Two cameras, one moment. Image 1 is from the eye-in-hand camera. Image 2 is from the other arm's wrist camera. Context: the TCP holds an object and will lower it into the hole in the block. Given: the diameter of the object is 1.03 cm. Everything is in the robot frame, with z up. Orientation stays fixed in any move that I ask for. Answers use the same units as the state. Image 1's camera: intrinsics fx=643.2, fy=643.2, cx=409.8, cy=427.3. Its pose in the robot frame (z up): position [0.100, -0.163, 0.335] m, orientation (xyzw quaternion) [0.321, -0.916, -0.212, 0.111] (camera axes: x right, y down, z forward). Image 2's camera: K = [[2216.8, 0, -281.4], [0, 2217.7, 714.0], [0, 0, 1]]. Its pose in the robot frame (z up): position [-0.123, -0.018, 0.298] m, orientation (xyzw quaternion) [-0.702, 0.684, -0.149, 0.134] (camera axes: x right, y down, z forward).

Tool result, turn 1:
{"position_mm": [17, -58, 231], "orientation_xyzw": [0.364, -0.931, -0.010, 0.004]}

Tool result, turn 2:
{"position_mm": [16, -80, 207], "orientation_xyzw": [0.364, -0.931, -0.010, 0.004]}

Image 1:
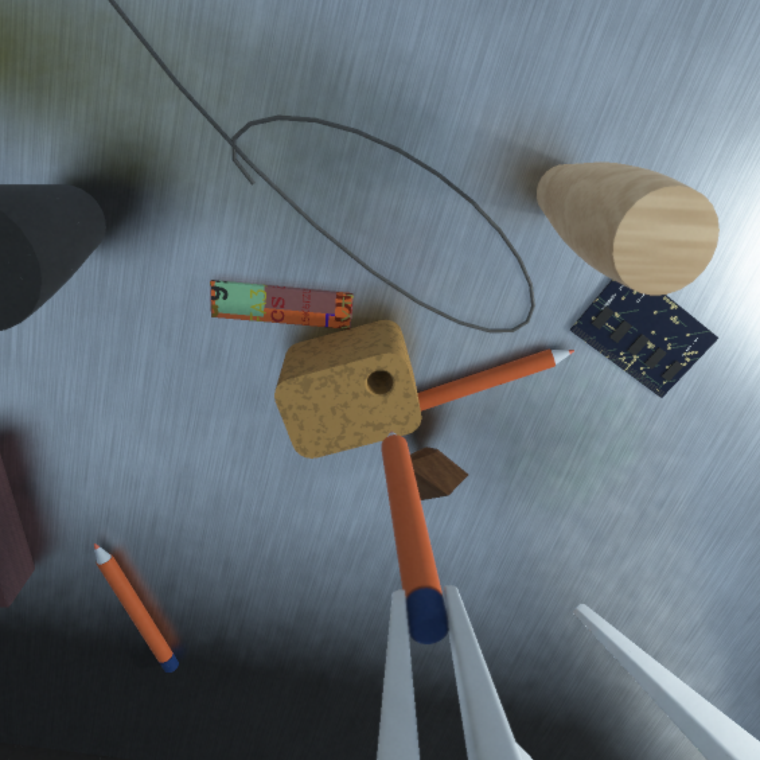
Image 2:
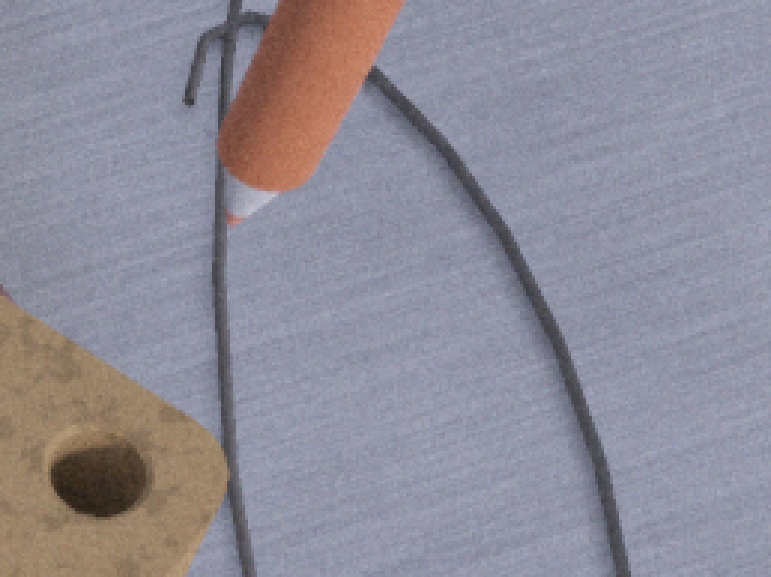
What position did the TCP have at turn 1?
[17, -58, 231]
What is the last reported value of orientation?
[0.364, -0.931, -0.010, 0.004]
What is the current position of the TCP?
[16, -80, 207]
